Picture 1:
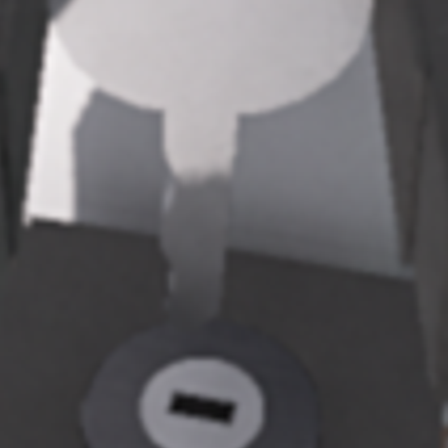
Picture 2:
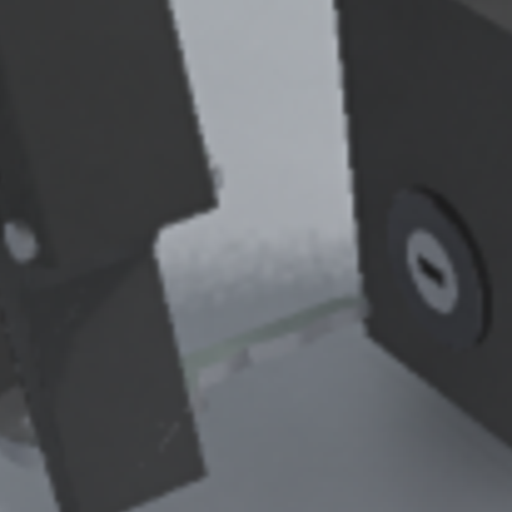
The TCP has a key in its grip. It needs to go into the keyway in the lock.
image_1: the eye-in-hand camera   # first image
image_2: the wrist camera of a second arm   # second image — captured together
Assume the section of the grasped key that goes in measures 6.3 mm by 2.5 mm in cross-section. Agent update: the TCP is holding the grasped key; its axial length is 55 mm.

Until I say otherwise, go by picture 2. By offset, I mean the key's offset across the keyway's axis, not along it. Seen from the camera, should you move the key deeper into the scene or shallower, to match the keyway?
Deeper
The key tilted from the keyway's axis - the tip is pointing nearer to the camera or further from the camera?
Nearer
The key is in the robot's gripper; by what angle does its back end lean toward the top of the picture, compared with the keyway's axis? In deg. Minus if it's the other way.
1
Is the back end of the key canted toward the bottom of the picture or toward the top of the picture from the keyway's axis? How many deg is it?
Up, 1 deg
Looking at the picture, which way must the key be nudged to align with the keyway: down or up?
Up
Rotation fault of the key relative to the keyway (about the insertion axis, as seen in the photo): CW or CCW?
CCW
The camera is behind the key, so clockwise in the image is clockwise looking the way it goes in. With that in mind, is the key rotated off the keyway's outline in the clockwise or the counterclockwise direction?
It's rotated off in the counterclockwise direction.
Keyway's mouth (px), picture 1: (202, 408)
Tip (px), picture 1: (185, 321)
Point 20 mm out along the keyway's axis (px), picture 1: (206, 267)
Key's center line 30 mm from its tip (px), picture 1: (202, 85)
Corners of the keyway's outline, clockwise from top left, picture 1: (172, 390), (238, 402), (232, 426), (165, 413)
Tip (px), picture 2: (366, 304)
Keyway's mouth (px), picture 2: (432, 271)
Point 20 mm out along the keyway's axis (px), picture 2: (314, 318)
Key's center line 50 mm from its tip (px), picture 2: (40, 431)
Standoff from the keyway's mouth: 12.6 mm
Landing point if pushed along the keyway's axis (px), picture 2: (439, 275)
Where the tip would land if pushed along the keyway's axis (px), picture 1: (183, 407)
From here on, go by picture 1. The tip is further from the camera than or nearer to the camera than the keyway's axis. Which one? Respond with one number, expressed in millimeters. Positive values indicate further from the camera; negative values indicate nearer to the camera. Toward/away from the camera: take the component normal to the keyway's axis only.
0.0
